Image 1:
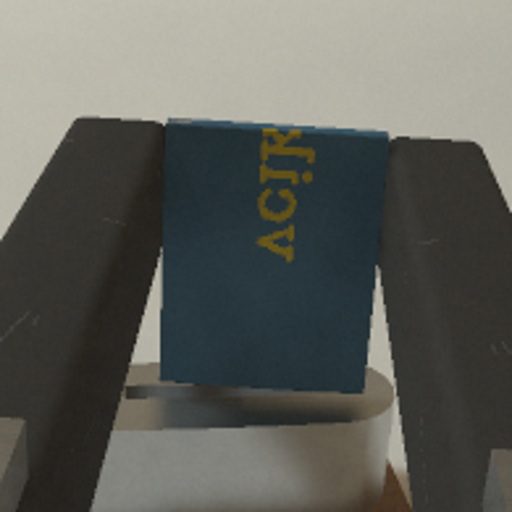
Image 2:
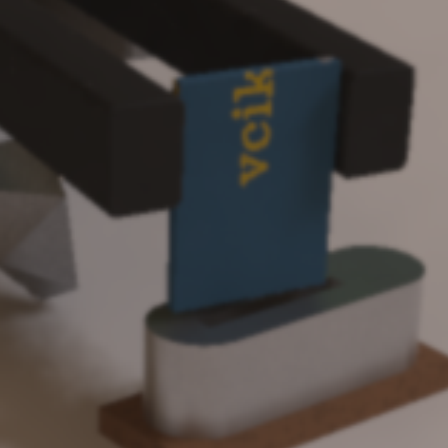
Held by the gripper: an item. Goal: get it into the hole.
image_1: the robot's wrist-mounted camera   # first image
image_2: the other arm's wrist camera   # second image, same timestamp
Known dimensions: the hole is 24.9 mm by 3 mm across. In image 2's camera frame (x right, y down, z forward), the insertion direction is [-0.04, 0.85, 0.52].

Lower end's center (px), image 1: (261, 384)
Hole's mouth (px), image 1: (229, 389)
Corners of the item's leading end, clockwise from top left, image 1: (161, 373), (362, 386), (363, 395), (159, 382)
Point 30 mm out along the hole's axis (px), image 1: (241, 151)
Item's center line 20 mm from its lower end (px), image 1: (271, 229)
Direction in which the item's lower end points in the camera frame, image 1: [-0.06, 0.95, 0.31]
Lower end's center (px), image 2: (247, 295)
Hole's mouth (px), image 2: (272, 301)
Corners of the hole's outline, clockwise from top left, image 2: (196, 319), (331, 276), (345, 283), (210, 327)
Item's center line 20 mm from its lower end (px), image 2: (253, 157)
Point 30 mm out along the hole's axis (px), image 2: (284, 91)
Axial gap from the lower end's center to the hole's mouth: 1 mm
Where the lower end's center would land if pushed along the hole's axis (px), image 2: (246, 304)
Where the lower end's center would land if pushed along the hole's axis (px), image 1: (261, 394)
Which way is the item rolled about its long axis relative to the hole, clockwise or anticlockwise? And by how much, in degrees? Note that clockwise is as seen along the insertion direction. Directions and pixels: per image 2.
Clockwise, 11 degrees
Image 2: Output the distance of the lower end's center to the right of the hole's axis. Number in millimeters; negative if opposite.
-4
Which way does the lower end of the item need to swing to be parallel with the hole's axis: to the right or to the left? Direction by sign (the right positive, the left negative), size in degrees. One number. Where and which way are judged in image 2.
0
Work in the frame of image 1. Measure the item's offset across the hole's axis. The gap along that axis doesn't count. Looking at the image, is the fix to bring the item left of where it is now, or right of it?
The fix is to bring it left.
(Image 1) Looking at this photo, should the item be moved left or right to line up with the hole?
It should be moved left.
